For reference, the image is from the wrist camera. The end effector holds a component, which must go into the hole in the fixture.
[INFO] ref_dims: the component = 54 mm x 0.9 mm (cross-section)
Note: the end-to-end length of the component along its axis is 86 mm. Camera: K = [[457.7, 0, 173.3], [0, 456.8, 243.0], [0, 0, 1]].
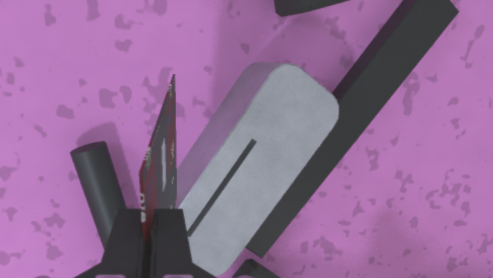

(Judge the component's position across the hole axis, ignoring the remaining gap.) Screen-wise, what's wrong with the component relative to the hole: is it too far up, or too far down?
It's too far up on the screen.

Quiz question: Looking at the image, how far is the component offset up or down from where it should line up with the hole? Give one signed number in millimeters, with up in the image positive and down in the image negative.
+27 mm

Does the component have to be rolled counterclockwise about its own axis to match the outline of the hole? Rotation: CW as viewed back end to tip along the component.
No

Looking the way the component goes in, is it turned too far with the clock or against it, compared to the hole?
Against it

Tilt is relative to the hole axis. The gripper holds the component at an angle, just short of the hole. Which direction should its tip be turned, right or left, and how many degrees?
Left, 16 degrees

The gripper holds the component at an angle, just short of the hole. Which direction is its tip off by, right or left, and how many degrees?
Right, 16 degrees

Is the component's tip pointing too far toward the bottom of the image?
No

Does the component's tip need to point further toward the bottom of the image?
Yes
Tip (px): (175, 140)
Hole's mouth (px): (220, 189)
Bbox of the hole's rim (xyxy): [184, 138, 257, 237]
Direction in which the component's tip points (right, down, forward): [0.09, -0.57, 0.82]
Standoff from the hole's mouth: 17 mm
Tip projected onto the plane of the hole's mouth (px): (167, 134)
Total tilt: 21 degrees
